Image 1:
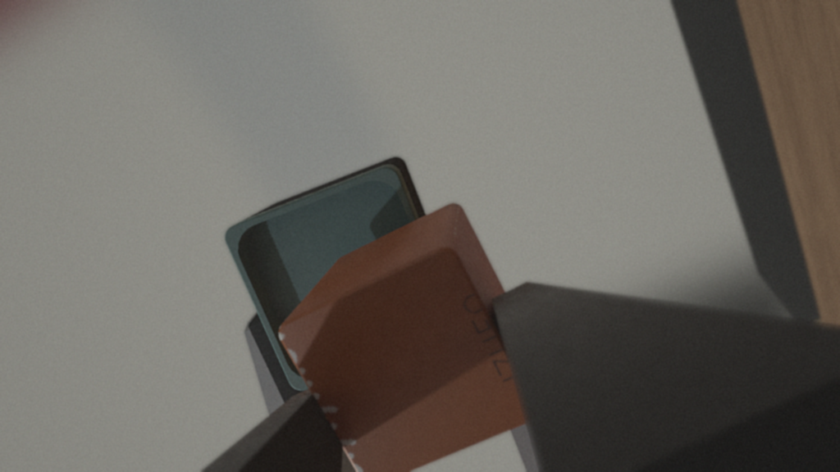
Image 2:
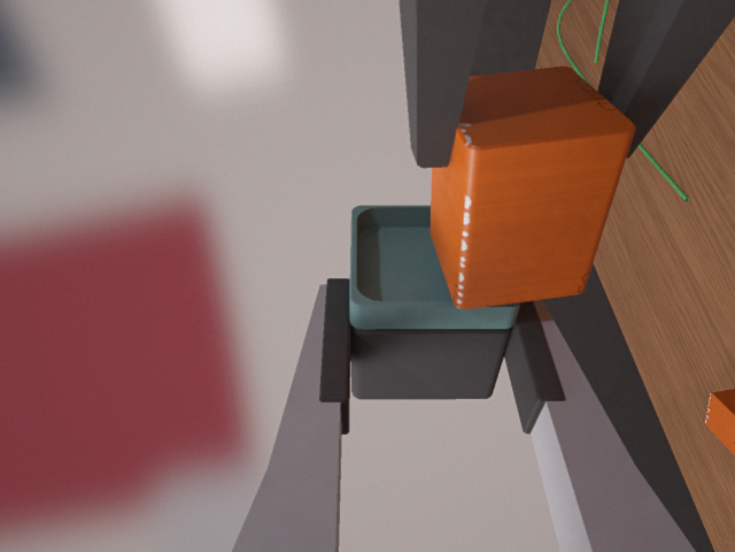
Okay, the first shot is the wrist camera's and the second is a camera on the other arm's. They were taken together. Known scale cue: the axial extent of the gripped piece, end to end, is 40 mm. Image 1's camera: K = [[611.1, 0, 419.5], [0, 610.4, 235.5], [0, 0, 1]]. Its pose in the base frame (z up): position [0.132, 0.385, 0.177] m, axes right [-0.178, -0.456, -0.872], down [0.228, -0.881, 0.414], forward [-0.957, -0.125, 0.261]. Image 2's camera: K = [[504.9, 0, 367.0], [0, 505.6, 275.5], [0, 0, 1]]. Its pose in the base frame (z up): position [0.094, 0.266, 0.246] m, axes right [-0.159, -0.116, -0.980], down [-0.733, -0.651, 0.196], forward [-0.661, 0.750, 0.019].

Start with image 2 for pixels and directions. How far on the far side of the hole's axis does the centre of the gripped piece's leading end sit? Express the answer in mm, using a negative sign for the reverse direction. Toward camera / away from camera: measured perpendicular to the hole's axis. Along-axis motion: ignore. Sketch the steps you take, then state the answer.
Image 2: leading end at [501, 259], hole at [428, 249]
Image 1: leading end at [426, 292], hole at [342, 283]
Let g be the gap along the axis, d the offset away from image 2's camera, and s the offset to the right in image 2
s ≈ 18.2 mm
In image 2 it looks -0.5 mm out along the axis: 0.77 g + 0.63 d - 0.06 s = -0.5
In image 1 it looks -6.6 mm out along the axis: 0.29 g - 0.79 d - 0.54 s = -6.6
Solving: g = 3.2 mm, d = -2.9 mm
Answer: -2.9
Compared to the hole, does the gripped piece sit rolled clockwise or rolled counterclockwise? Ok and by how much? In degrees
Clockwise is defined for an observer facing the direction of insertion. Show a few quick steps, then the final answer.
Across its leading end, its midline runs from [443, 267] to [559, 252]
Matched to the hole, that would run from [442, 263] to [561, 256]
So it's rolled about 6° counterclockwise
Answer: Counterclockwise, 6°
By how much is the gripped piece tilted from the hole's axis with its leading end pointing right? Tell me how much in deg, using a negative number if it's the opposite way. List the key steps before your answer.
Leading end at [501, 259]
30 mm back along its center line: [518, 149]
If it were straight, that would be at [529, 148]
The difference has a component of 11.2 px left
At about 5.06 px/mm, that's 11.2 / 5.06 = 2.2 mm
Its tail end leans asin(2.2 / 30) = 4° that way, so its leading end points right
Answer: 4
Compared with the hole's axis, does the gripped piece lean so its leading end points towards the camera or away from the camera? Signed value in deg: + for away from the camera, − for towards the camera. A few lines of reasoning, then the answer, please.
If it were straight, the gripped piece would be seen about 51° from end-on
It's seen about 49° from end-on
Its tail end leans 51 - 49 = 2° towards the camera, so its leading end points away from the camera
Answer: 2
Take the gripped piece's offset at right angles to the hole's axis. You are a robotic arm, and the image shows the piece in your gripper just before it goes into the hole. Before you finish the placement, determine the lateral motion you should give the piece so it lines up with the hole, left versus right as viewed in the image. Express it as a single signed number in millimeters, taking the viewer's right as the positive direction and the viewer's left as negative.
-18.2 mm
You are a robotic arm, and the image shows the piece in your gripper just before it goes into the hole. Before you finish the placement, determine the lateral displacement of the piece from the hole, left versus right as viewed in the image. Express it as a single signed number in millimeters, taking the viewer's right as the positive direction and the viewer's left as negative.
+18.2 mm
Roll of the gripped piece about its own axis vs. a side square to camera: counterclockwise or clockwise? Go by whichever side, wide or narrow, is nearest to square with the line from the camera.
Counterclockwise
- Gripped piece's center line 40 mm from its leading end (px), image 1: [406, 373]
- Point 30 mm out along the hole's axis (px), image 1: [317, 329]
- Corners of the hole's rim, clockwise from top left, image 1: [229, 234], [389, 172], [452, 330], [297, 386]
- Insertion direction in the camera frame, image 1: [0.02, -0.19, 0.98]
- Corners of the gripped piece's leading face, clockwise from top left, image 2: [430, 231], [537, 217], [584, 293], [457, 310]
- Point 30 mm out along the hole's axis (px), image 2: [441, 144]
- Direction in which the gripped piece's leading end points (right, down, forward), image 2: [0.07, 0.73, 0.68]
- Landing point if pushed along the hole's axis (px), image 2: [499, 269]
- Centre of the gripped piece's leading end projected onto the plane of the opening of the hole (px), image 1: [426, 288]
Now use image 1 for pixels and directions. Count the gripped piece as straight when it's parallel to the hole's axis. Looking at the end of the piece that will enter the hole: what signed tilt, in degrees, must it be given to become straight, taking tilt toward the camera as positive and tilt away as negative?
-3°
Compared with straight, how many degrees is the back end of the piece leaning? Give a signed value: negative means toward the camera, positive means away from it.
+3°
